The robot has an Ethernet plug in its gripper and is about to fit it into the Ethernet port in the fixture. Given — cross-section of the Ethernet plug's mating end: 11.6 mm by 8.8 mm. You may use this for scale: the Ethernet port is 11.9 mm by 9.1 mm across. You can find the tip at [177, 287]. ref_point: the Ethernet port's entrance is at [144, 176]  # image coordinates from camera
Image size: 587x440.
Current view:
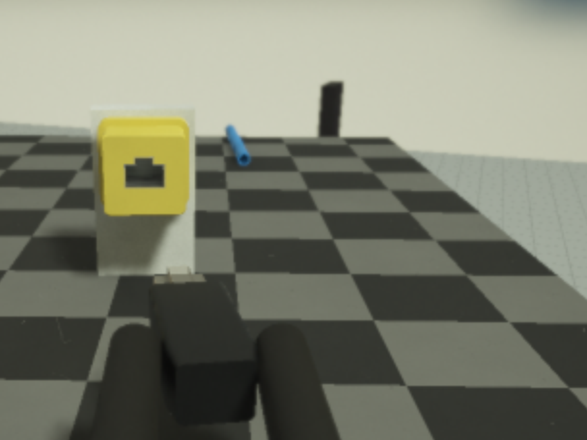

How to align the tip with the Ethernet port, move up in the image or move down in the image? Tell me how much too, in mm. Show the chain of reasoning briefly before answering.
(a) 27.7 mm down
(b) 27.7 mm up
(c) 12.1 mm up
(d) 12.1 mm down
Tip at [177, 287], Ethernet port at [144, 176]
Gap along the axis ≈ 64.5 mm
Pushed straight in, it lands at [167, 213]
Its miss has a component of 37.8 px down in the image
Scale that way ≈ 3.13 px/mm
Offset = 37.8 / 3.13 = 12.1 mm
Answer: c

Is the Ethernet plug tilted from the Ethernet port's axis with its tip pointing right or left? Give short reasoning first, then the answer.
Tip at [177, 287]
50 mm back along its center line: [214, 387]
If it were straight, that would be at [191, 389]
The difference has a component of 22.6 px right
At about 5.6 px/mm, that's 22.6 / 5.6 = 4.0 mm
Its back end leans asin(4.0 / 50) = 5° that way, so its tip points left
Answer: Left
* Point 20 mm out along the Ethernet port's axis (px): [145, 192]
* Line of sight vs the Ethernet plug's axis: 22°
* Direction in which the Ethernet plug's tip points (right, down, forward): [-0.14, -0.40, 0.91]
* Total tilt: 5°
